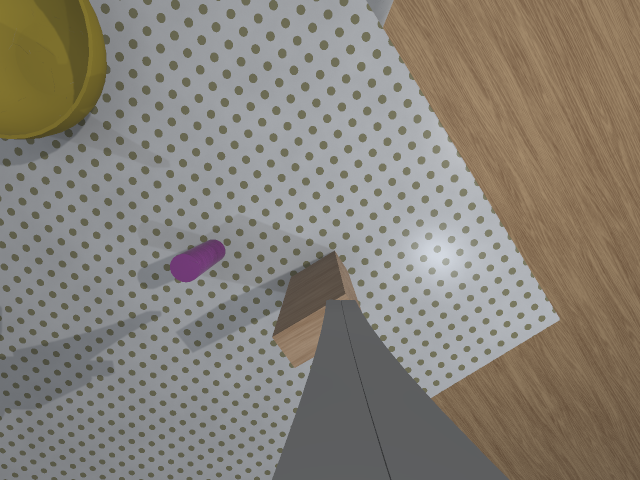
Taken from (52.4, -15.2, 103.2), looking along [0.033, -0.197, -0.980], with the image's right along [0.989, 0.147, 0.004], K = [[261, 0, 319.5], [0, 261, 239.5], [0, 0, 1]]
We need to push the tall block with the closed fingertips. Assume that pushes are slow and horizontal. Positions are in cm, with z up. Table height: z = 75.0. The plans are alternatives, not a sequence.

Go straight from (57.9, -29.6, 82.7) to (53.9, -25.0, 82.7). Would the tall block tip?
Yes

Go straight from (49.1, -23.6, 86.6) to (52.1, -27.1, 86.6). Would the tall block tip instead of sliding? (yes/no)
yes
